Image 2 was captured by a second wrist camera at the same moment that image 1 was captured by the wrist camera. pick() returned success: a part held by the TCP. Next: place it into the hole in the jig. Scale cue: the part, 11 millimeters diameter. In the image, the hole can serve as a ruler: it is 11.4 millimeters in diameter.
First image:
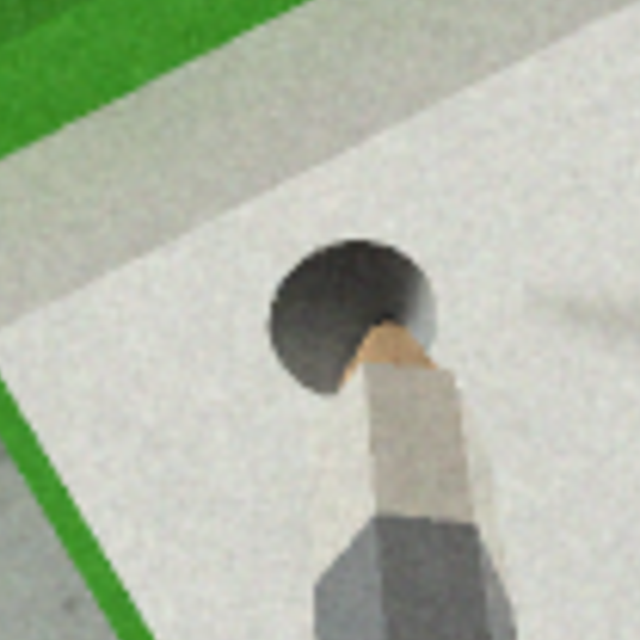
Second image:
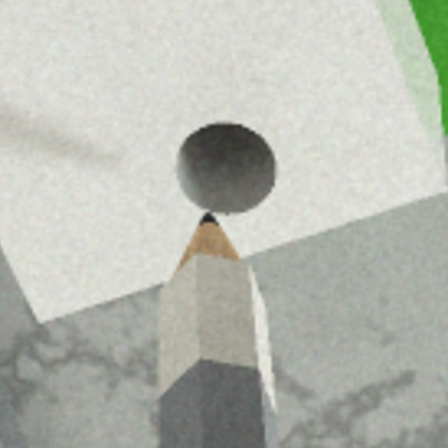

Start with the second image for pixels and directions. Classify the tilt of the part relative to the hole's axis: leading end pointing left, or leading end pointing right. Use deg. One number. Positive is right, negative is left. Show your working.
Leading end at (208, 216)
30 mm back along its center line: (215, 352)
If it were straight, that would be at (184, 354)
The difference has a component of 30.0 px right
At about 10.45 px/mm, that's 30.0 / 10.45 = 2.9 mm
Its back end leans asin(2.9 / 30) = 6° that way, so its leading end points left
So: -6

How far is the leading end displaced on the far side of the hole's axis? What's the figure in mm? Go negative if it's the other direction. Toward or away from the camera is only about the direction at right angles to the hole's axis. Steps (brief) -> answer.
The second image: leading end at (208, 216), hole at (225, 169)
The first image: leading end at (386, 319), hole at (353, 320)
Let g be the gap along the axis, d the offset away from the second image's camera, and s the offset to the right in the second image
s ≈ -1.1 mm
In the second image it looks 5.5 mm out along the axis: 0.42 g + 0.91 d + 0.01 s = 5.5
In the first image it looks 0.6 mm out along the axis: 0.38 g - 0.86 d - 0.35 s = 0.6
Solving: g = 7.0 mm, d = 2.8 mm
So: 2.8

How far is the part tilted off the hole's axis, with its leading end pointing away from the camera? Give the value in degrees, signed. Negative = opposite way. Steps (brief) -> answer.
Leading end at (208, 216)
30 mm back along its center line: (215, 352)
If it were straight, that would be at (184, 354)
The difference has a component of 6.2 px closer to the camera
At about 9.03 px/mm, that's 6.2 / 9.03 = 0.7 mm
Its back end leans asin(0.7 / 30) = 1° that way, so its leading end points farther from the camera
So: 1
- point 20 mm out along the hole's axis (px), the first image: (394, 436)
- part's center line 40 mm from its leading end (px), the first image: (412, 594)
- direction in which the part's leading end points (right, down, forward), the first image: [-0.04, -0.33, 0.94]
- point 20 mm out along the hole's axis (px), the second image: (212, 250)
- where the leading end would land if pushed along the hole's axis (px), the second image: (212, 189)
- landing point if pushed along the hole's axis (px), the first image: (372, 281)
